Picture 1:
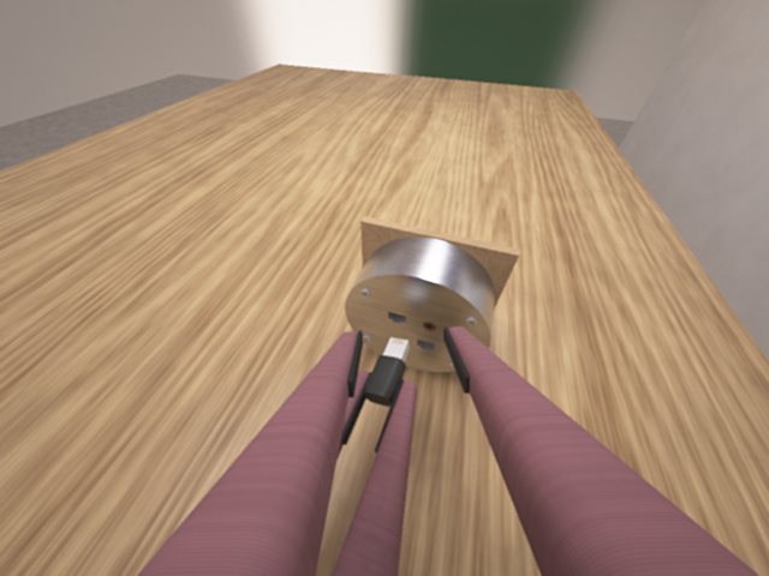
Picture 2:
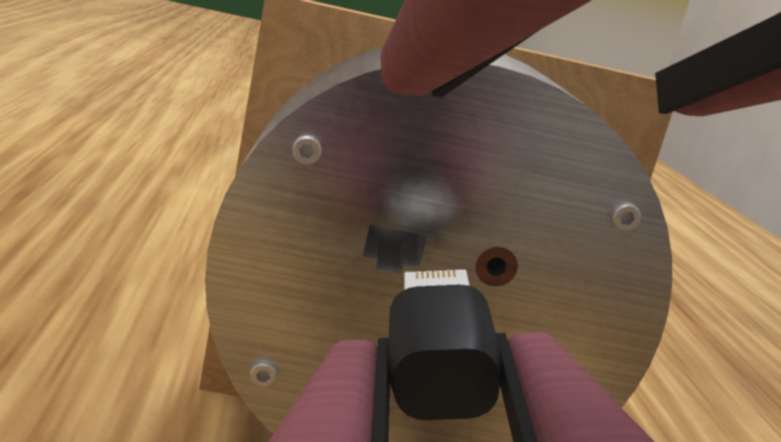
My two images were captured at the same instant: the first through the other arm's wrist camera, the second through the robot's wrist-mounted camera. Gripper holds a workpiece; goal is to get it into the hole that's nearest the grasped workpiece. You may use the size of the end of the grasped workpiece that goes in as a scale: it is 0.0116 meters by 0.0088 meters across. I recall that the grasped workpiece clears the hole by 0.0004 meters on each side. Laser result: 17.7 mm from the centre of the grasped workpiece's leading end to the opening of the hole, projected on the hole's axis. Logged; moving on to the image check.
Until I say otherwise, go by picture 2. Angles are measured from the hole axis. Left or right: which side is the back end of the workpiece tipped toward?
Left
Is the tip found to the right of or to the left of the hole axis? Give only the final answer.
Right
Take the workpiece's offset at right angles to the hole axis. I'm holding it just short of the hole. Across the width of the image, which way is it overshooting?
To the right.
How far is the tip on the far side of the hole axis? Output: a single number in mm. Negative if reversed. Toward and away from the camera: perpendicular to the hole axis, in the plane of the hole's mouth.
+3
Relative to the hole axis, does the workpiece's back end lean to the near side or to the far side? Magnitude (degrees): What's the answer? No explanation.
Near side, 1 deg
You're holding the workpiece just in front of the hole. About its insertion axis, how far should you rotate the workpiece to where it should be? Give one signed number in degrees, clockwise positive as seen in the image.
+15°
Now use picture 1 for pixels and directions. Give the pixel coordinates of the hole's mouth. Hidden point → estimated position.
[396, 317]
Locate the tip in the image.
[400, 342]
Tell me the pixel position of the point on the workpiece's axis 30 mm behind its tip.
[383, 384]
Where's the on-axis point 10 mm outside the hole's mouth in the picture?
[392, 328]
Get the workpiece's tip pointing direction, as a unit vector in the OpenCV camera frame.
[0.35, -0.66, 0.66]
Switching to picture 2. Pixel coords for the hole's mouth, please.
[394, 246]
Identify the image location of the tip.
[435, 286]
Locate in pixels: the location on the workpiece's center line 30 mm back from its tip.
[443, 356]
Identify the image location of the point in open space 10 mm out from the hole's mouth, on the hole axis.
[395, 263]
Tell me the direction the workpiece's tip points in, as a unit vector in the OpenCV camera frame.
[0.01, -0.29, 0.96]
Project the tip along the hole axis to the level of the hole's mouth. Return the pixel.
[430, 254]
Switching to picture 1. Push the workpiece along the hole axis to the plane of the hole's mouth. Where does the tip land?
[408, 320]
